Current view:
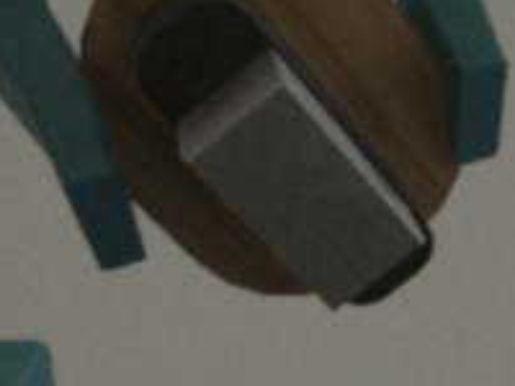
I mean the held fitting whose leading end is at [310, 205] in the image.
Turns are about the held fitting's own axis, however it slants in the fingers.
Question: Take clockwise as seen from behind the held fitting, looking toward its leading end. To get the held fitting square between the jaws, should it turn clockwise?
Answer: no
